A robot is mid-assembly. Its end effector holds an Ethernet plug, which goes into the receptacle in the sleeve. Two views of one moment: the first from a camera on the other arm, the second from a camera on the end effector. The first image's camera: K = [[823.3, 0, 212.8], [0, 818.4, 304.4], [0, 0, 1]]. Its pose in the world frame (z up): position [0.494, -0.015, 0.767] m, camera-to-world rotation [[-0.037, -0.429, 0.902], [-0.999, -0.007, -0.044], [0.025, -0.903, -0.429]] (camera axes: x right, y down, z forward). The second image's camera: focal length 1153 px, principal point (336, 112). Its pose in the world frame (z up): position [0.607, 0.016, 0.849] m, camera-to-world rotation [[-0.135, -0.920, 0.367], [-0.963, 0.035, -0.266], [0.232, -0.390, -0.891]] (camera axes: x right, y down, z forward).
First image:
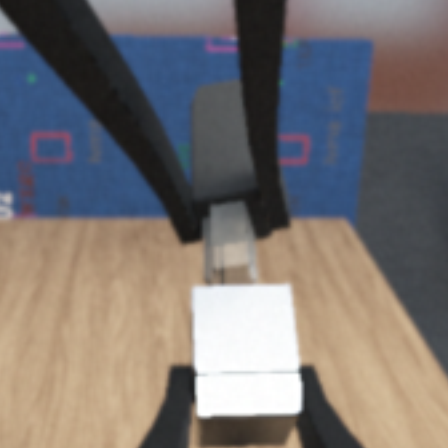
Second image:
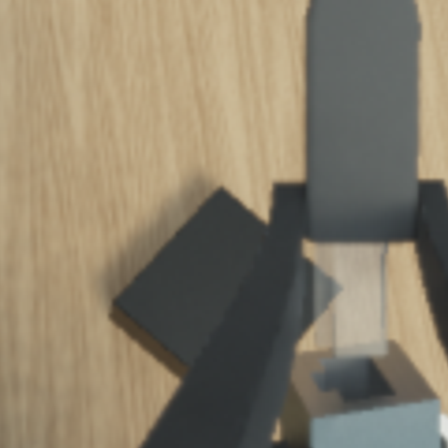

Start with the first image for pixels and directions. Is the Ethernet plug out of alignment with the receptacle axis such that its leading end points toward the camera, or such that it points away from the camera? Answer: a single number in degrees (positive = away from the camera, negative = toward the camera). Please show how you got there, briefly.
Leading end at (235, 283)
30 mm back along its center line: (230, 164)
If it were straight, that would be at (226, 154)
The difference has a component of 9.7 px away from the camera
At about 2.94 px/mm, that's 9.7 / 2.94 = 3.3 mm
Its back end leans asin(3.3 / 30) = 6° that way, so its leading end points toward the camera
Answer: -6
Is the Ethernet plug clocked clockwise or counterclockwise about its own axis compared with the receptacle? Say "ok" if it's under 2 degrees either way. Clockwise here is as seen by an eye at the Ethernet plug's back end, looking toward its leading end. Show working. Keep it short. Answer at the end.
Across its leading end, its midline runs from (212, 286) to (259, 280)
Matched to the receptacle, that would run from (212, 283) to (259, 283)
So it's rolled about 16° clockwise
Answer: Clockwise
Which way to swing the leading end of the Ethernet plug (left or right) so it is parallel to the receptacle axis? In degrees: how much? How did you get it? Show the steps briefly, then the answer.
Leading end at (235, 283)
30 mm back along its center line: (230, 164)
If it were straight, that would be at (226, 154)
The difference has a component of 3.7 px right
At about 4.89 px/mm, that's 3.7 / 4.89 = 0.8 mm
Its back end leans asin(0.8 / 30) = 2° that way, so its leading end points left
Answer: Right, 2 degrees
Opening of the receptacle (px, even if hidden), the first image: (236, 308)
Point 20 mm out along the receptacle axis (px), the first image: (230, 217)
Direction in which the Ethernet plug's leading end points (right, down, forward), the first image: [0.02, 0.84, -0.54]
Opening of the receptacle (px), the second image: (356, 376)
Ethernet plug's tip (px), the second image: (358, 340)
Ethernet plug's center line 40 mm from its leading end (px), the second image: (360, 33)
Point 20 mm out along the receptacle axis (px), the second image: (357, 233)
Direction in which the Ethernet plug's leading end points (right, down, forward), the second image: [0.00, 0.99, 0.16]
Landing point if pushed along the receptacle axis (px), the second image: (357, 376)
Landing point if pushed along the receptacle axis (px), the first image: (237, 308)
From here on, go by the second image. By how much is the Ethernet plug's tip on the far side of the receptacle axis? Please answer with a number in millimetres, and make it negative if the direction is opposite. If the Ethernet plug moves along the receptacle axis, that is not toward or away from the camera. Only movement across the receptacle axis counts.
-0.1
